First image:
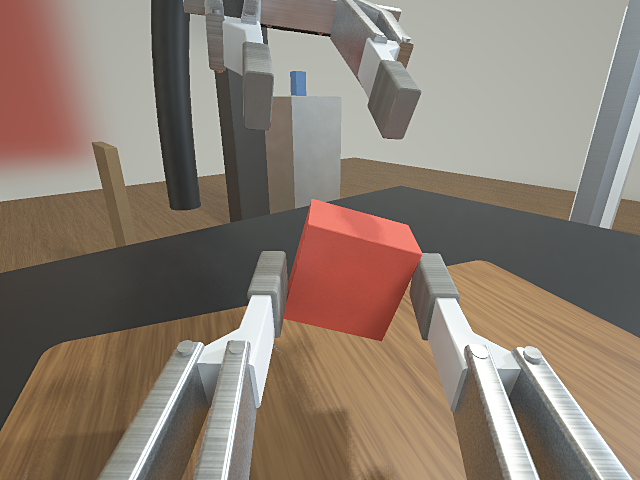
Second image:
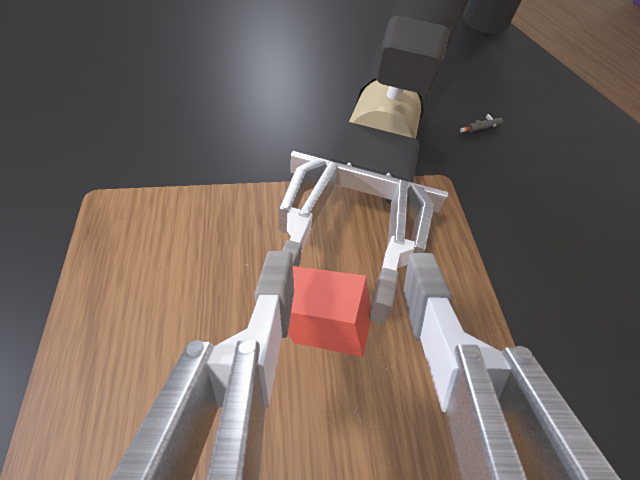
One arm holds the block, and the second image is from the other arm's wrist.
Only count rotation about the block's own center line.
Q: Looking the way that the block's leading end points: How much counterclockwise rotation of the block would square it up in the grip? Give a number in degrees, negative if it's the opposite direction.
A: 16

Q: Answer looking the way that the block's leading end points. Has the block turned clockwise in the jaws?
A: yes

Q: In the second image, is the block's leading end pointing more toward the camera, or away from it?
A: toward

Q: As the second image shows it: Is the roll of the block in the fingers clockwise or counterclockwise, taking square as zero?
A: counterclockwise

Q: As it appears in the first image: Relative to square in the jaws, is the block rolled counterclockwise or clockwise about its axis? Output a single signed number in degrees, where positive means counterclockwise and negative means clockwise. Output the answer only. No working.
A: -16
